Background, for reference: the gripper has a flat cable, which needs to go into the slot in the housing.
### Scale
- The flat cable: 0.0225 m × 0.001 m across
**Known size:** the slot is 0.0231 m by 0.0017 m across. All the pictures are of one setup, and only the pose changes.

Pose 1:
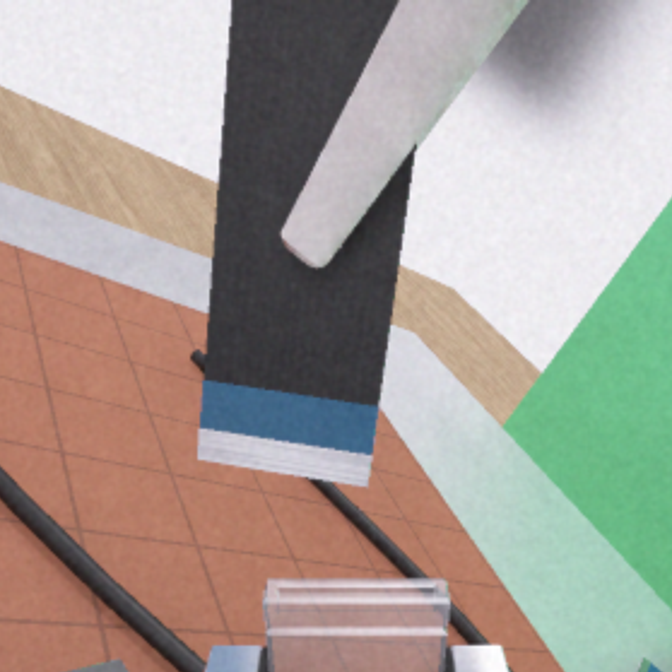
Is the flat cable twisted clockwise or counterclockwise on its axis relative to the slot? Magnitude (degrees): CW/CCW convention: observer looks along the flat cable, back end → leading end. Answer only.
Clockwise, 11°
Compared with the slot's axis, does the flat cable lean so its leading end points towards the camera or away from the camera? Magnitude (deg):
Towards, 19°
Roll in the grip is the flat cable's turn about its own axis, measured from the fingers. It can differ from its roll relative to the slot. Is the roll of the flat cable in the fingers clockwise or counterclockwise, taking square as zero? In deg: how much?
Clockwise, 1°
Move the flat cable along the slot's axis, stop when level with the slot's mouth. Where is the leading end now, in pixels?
(290, 594)

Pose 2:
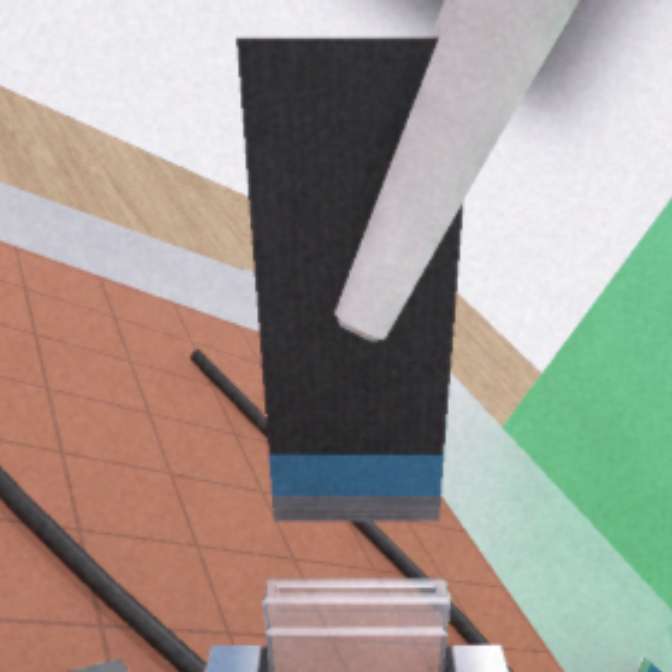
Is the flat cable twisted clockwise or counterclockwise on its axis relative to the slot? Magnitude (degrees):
0°
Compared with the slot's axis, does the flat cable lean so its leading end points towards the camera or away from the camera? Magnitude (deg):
0°
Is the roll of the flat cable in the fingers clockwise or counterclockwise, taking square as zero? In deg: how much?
0°
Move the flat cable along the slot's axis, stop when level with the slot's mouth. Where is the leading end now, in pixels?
(356, 588)

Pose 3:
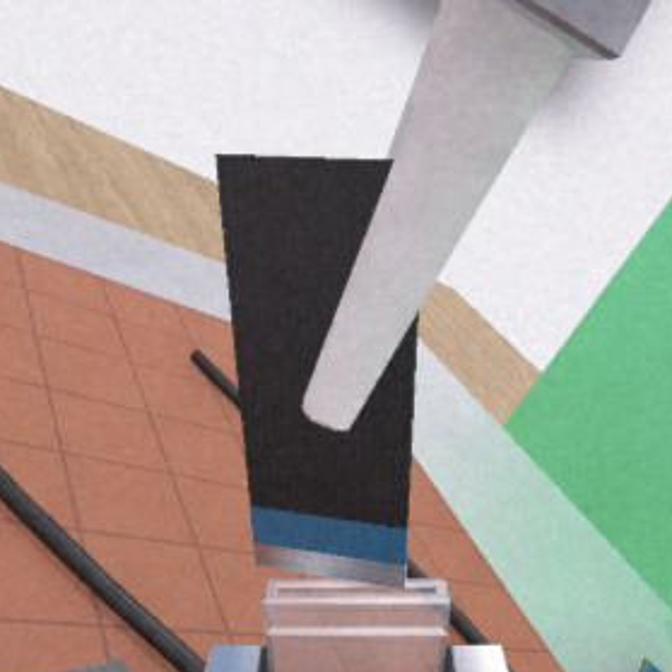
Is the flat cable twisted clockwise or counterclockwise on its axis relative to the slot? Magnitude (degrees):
Clockwise, 15°
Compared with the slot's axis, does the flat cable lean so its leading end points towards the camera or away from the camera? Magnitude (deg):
0°
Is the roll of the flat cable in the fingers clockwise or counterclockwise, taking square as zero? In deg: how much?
Clockwise, 15°
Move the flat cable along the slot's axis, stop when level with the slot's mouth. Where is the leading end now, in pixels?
(329, 586)

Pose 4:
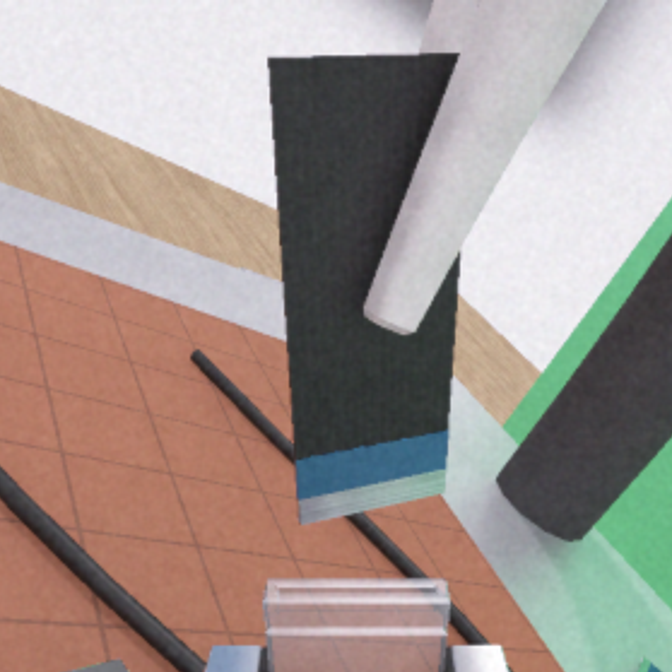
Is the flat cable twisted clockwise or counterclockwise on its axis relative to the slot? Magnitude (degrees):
Counterclockwise, 22°
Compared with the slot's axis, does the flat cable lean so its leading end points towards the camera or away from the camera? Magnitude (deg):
Away, 1°
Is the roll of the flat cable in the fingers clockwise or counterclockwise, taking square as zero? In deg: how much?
0°
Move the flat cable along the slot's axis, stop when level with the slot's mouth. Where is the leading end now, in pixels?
(372, 566)

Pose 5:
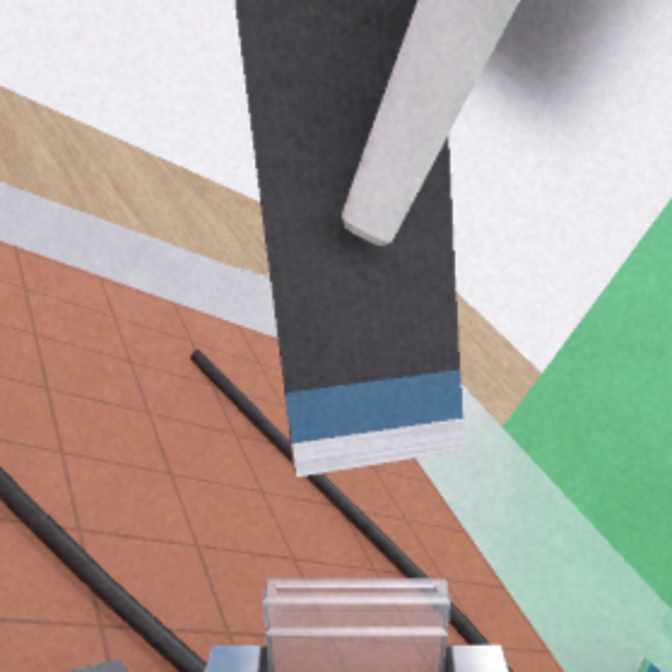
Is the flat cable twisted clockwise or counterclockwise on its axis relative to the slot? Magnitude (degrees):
Counterclockwise, 19°
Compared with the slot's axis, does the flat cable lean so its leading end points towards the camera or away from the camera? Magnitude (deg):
Towards, 16°
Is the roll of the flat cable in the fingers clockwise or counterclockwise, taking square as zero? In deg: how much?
Counterclockwise, 20°
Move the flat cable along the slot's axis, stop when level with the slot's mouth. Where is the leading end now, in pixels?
(378, 597)

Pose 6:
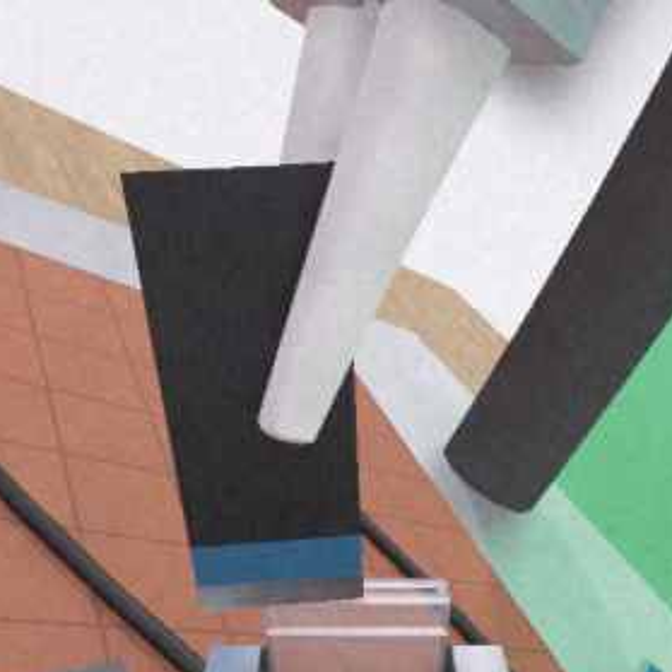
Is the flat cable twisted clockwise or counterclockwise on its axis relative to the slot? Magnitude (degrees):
Counterclockwise, 5°
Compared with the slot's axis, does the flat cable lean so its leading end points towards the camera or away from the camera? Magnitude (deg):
Towards, 4°
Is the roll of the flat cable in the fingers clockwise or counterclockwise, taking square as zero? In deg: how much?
Clockwise, 24°
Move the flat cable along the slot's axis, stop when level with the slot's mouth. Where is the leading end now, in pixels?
(283, 612)

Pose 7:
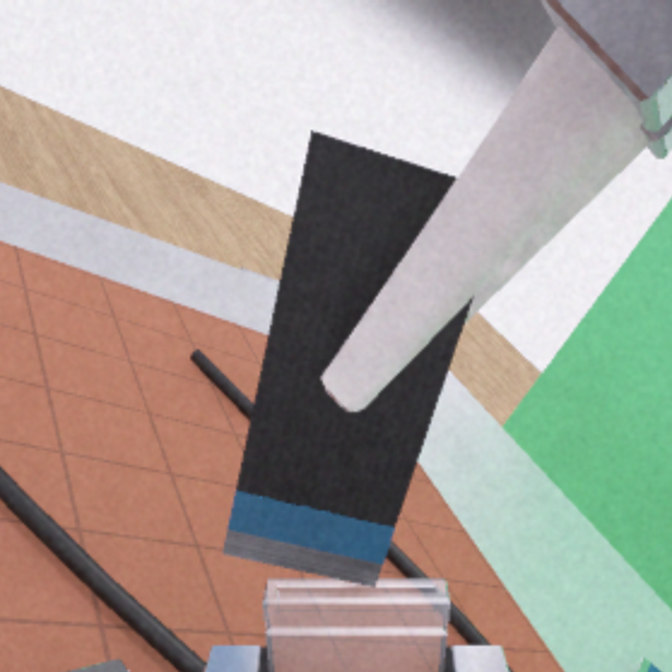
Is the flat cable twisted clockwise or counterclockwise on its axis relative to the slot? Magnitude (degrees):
Counterclockwise, 1°
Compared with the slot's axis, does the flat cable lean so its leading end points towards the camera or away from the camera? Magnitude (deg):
Towards, 5°
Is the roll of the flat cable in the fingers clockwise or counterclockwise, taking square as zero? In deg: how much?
Counterclockwise, 26°
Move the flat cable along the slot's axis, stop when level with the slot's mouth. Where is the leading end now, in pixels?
(301, 587)

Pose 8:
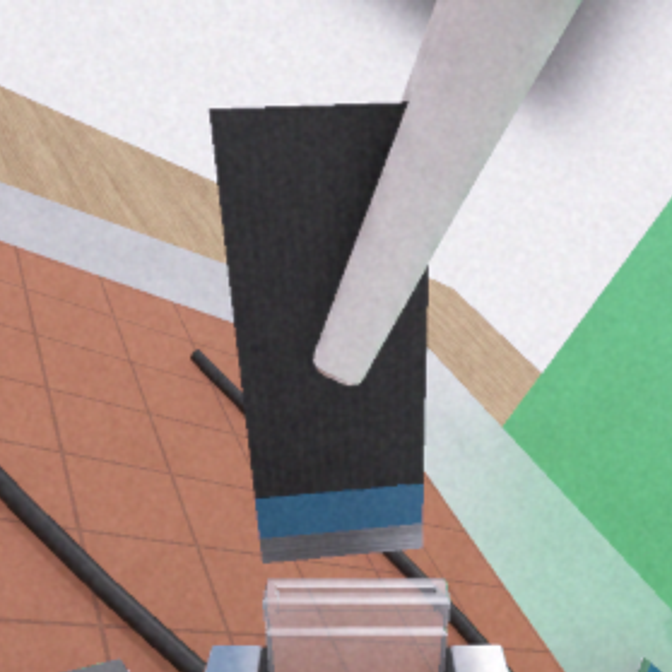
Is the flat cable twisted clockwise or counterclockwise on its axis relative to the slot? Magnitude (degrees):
Counterclockwise, 8°
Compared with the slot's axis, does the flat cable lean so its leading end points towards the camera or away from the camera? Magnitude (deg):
Towards, 2°
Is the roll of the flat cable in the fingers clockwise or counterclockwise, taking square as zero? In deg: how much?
Counterclockwise, 8°
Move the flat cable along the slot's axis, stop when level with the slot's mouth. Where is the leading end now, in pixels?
(343, 591)
